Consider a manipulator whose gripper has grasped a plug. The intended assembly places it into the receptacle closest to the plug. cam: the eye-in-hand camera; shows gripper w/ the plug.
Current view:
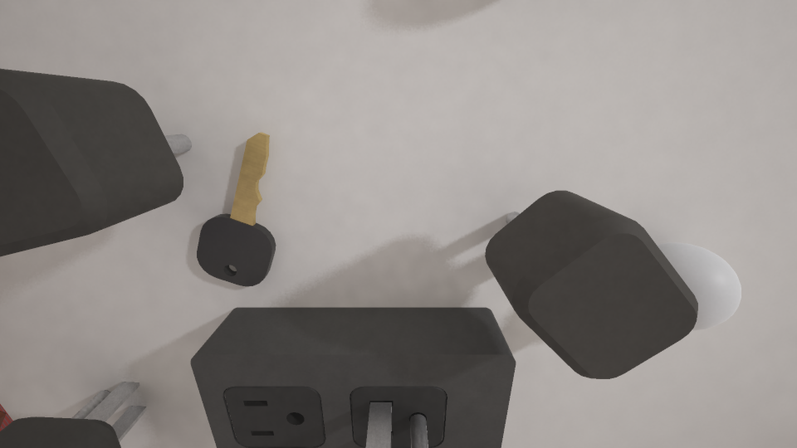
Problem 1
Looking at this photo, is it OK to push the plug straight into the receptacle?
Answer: Yes. It's lined up and straight, so guide it straight in.
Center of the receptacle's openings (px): x=398, y=418
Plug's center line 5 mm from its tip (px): x=398, y=435
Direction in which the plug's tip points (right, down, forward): [0.00, -0.35, 0.94]

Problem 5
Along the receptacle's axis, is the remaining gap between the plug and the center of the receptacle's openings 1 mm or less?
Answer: Yes
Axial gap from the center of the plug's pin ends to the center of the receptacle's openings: 0.2 mm
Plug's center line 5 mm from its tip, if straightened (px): x=398, y=435
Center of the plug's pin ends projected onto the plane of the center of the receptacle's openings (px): x=398, y=418
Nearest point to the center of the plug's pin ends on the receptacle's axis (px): x=398, y=419
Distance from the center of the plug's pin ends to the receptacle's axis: 0.3 mm
